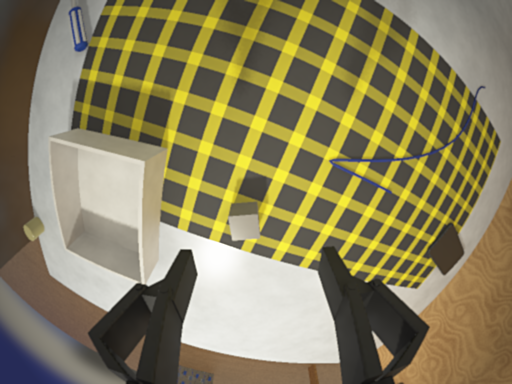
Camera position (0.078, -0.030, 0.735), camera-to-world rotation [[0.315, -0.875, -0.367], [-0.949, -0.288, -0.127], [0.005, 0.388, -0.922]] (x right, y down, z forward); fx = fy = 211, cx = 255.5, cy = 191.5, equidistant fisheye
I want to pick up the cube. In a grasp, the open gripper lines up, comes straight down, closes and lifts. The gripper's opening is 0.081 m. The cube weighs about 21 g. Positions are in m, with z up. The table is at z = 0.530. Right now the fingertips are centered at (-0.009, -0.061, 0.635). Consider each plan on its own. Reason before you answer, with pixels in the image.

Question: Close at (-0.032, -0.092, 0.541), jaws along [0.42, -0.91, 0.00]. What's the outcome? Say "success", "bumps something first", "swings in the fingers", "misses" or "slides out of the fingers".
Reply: Open fingertips: (240, 230) and (313, 222)
Their height above the table: 0.011 m
Way in: a finger hits the cube at (237, 230).
Answer: bumps something first

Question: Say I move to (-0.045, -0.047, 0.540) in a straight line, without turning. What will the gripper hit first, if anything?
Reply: Path of the gripper's tip: (257, 263) to (234, 224)
Height above the table: 0.105 m to 0.010 m
Nothing is in the way.
Answer: Nothing

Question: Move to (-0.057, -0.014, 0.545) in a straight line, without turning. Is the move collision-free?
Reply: Path of the gripper's tip: (257, 263) to (201, 227)
Height above the table: 0.105 m to 0.015 m
After 0.096 m, a finger hits the cube at (254, 221).
Answer: No.

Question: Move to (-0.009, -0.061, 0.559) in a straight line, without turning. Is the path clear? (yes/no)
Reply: Path of the gripper's tip: (257, 263) to (256, 208)
Height above the table: 0.105 m to 0.029 m
Nothing is in the way.
Answer: yes

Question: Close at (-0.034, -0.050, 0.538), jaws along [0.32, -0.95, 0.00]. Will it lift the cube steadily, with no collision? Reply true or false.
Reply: Open fingertips: (203, 217) and (277, 216)
Their height above the table: 0.008 m
Way in: clear.
The fingers overlap it by 0.020 m from their tips.
Width at the pads: 0.028 m
Once gripped, the pads press on it head-on.
Weight: about 21 g
Center of mass: (245, 220), 0.001 m horizontally from the middle of where it's gripped
The pads can hold that.
Answer: true
